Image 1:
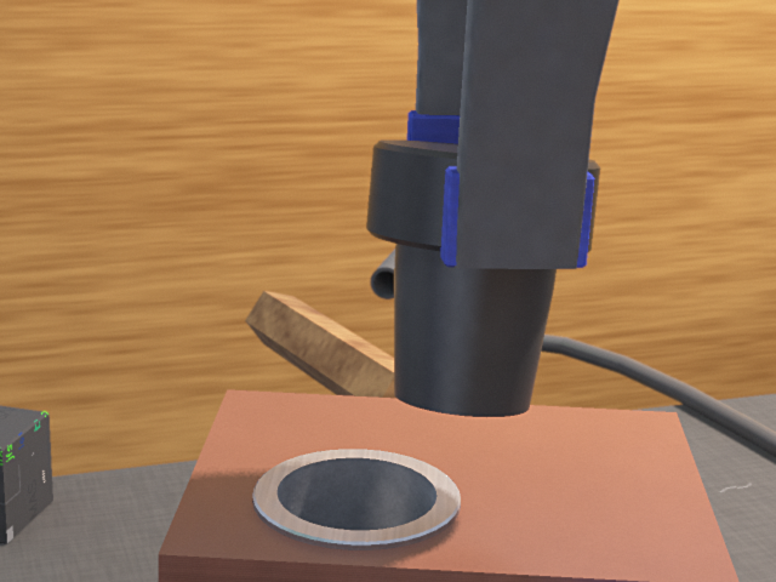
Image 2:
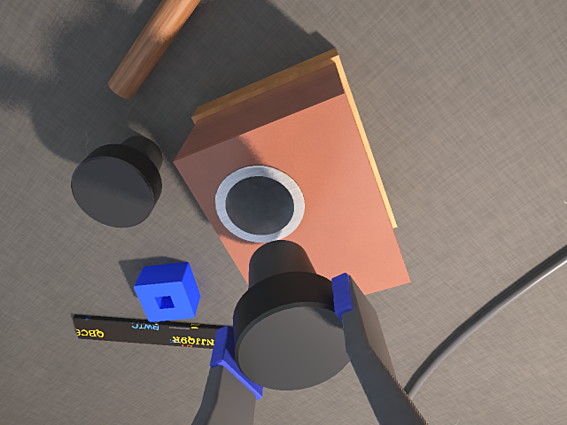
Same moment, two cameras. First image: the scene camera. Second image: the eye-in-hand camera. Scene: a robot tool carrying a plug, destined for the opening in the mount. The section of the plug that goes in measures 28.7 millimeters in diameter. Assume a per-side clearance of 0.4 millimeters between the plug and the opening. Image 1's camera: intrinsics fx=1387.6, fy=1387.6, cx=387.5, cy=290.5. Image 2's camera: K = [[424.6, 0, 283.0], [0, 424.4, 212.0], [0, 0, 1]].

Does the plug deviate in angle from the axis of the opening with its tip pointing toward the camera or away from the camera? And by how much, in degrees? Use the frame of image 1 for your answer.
10° toward
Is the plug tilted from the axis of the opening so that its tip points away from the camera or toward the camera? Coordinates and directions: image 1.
toward
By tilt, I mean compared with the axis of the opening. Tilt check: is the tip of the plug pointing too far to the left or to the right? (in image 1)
left
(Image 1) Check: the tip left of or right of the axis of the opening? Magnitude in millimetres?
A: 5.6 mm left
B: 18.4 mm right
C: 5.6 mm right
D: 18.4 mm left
B
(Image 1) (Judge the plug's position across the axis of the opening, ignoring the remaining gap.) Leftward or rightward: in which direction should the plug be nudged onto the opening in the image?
Leftward
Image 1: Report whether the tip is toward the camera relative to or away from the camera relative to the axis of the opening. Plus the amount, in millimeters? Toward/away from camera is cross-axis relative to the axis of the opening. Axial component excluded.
1.5 mm away
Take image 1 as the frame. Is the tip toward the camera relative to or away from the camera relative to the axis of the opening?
away
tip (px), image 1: [461, 399]
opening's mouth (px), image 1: [357, 492]
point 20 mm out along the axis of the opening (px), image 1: [360, 392]
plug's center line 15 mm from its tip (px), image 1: [469, 318]
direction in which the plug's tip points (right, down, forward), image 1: [-0.09, 0.98, 0.15]
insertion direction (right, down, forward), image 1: [-0.03, 0.95, 0.32]
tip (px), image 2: [278, 264]
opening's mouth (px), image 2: [259, 206]
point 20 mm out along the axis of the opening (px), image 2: [255, 233]
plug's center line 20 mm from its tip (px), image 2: [286, 297]
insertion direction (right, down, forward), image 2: [0.03, -0.53, 0.85]
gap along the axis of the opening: 18.7 mm
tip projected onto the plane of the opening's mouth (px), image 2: [280, 238]
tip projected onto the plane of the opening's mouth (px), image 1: [456, 492]
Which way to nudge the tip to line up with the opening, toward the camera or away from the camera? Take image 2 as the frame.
toward
